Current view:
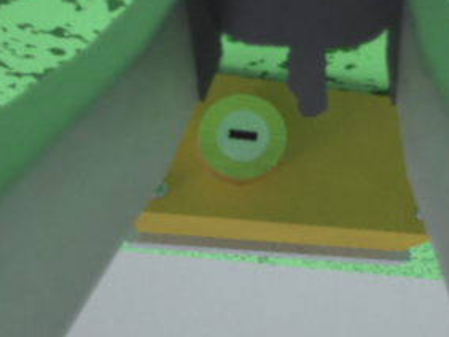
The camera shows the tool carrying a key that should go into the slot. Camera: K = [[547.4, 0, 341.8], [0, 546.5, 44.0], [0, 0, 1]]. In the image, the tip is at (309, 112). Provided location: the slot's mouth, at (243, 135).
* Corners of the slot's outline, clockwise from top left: (229, 128), (258, 131), (257, 141), (227, 138)
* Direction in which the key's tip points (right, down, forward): [-0.01, 0.61, 0.79]
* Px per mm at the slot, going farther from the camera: 3.9
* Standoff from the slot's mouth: 33.5 mm
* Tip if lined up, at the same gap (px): (260, 83)
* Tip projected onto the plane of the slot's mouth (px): (281, 158)
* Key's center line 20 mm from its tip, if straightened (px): (333, 70)

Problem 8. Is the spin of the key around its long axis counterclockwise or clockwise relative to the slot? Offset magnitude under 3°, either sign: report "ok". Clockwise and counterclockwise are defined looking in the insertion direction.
ok

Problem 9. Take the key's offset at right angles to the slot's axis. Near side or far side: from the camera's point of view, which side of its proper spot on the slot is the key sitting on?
Near side

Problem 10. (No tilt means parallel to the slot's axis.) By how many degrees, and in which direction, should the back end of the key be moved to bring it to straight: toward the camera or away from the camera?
5°, toward the camera

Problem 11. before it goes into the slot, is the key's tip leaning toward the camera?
yes

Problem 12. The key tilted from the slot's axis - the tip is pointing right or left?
Right

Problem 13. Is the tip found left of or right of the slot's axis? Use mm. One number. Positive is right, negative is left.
11.2

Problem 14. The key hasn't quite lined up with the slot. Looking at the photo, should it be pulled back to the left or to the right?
It should be pulled back to the left.
